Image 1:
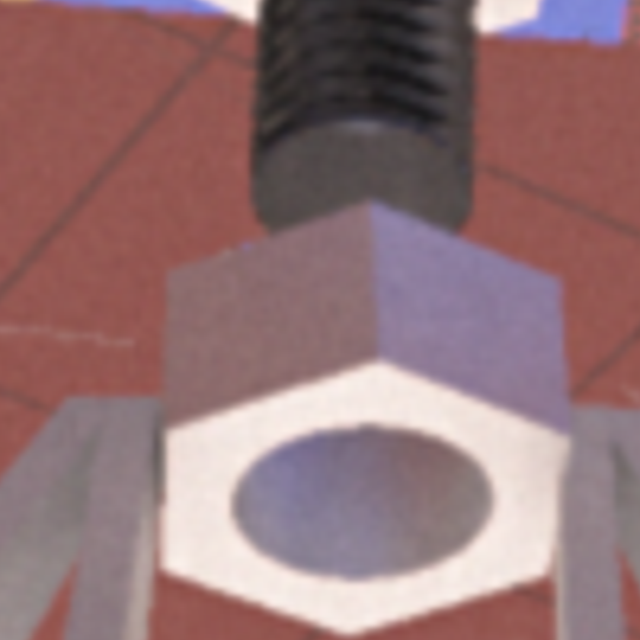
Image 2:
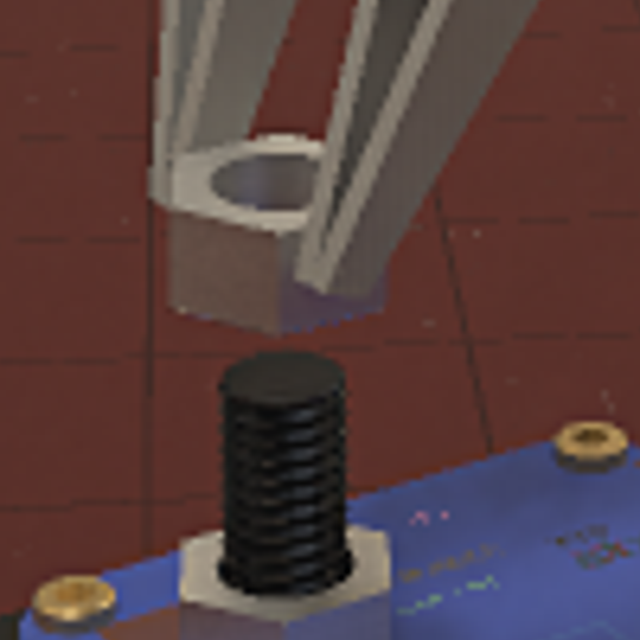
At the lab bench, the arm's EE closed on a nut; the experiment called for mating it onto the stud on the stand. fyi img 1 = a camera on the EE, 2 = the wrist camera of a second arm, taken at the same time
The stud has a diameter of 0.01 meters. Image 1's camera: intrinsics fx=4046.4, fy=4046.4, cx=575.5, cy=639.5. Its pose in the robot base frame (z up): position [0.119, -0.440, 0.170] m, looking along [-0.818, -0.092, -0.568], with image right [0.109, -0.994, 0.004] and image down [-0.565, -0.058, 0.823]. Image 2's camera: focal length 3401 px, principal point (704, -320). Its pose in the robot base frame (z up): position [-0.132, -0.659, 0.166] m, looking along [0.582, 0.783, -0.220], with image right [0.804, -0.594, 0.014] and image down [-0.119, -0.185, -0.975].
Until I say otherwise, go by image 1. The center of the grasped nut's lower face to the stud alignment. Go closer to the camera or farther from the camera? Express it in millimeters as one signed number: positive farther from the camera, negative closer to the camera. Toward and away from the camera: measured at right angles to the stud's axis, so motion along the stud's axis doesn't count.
-0.3

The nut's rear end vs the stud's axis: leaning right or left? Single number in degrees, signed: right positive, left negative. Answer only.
3.3

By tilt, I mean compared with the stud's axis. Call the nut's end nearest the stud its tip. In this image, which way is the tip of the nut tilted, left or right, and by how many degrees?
Left, 3.3 degrees
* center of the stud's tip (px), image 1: (361, 201)
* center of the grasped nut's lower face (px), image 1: (356, 341)
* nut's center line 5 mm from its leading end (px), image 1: (360, 436)
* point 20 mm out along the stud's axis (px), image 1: (348, 582)
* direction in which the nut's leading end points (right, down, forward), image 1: [-0.06, -0.82, 0.56]
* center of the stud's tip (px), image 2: (282, 374)
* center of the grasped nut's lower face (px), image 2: (278, 284)
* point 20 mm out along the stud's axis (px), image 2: (279, 127)
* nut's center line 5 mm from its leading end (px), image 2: (279, 224)
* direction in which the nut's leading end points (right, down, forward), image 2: [-0.05, 0.96, 0.26]
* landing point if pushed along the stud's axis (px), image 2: (279, 375)
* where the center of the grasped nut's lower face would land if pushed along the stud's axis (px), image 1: (361, 205)
